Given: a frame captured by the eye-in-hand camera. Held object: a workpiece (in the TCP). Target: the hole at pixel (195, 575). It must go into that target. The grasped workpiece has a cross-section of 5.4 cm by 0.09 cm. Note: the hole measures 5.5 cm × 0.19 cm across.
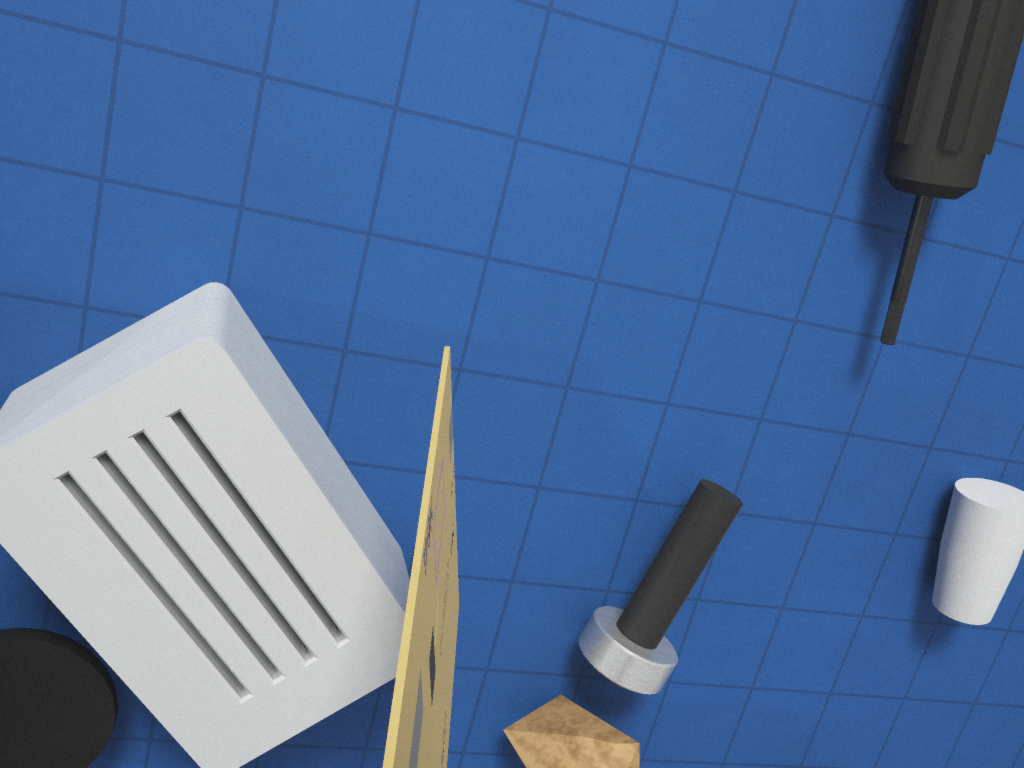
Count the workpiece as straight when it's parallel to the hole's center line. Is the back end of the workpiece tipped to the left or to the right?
left
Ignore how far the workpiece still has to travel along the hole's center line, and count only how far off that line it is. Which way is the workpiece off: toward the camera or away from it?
Toward the camera, 14.4 mm.
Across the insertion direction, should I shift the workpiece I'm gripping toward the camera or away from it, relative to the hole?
I should shift it away from the camera.
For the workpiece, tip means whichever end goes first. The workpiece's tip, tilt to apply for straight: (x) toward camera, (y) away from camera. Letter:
y
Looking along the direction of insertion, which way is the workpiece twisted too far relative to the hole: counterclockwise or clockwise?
clockwise
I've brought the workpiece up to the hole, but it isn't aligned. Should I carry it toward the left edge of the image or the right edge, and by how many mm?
The left edge, 45.9 mm
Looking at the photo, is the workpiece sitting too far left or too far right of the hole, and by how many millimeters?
Too far right, 45.9 mm
